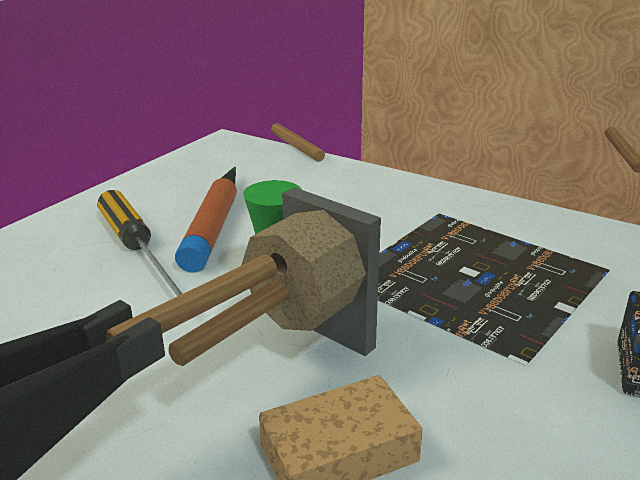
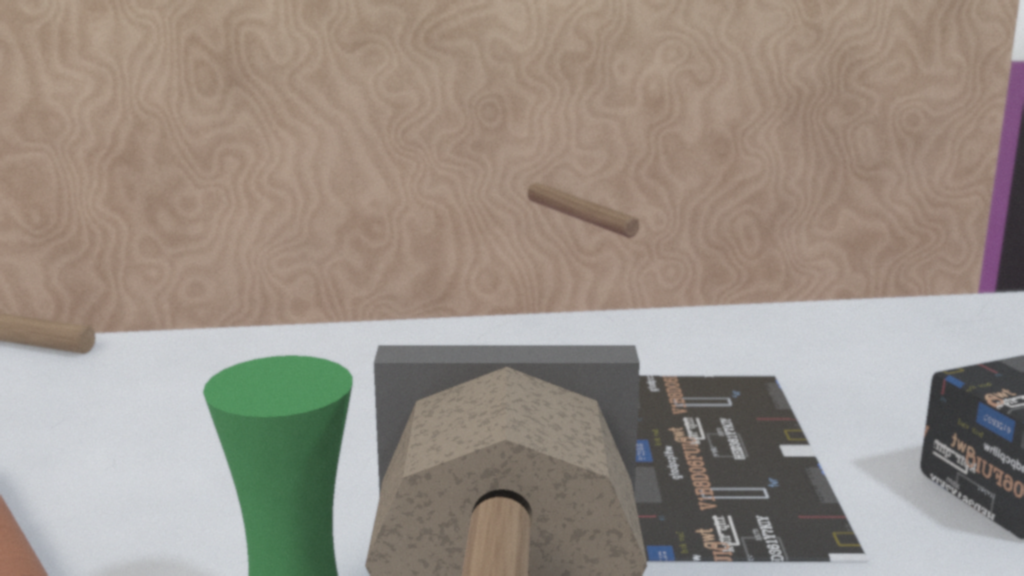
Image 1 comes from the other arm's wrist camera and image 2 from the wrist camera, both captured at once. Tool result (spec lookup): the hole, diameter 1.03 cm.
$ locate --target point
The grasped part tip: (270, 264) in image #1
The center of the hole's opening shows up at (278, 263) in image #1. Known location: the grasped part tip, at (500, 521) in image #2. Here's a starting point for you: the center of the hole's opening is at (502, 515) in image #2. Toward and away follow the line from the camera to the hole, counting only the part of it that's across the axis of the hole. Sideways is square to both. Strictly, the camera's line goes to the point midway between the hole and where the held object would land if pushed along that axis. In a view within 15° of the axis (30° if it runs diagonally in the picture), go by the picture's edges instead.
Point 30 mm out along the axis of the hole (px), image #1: (226, 294)
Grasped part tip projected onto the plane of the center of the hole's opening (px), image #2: (501, 507)
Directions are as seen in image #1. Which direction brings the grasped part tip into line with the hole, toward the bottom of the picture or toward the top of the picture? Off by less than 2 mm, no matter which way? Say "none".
none
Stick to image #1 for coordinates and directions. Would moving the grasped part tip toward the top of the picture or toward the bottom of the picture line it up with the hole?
Down
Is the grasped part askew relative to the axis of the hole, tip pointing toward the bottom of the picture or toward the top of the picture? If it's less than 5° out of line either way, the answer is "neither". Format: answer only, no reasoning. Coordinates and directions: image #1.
neither
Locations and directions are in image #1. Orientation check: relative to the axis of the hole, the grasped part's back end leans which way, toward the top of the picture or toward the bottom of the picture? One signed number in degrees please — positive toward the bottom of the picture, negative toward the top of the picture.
-3
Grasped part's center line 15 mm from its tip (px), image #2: (495, 570)
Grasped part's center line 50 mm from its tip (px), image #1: (172, 313)
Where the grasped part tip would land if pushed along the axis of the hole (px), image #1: (277, 260)
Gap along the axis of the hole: 4.7 mm
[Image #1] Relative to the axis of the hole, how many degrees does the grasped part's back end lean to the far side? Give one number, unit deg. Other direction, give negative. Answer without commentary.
+1
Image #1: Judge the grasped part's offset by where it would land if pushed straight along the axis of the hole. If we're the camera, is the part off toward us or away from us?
toward us
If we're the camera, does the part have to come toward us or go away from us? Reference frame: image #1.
away from us
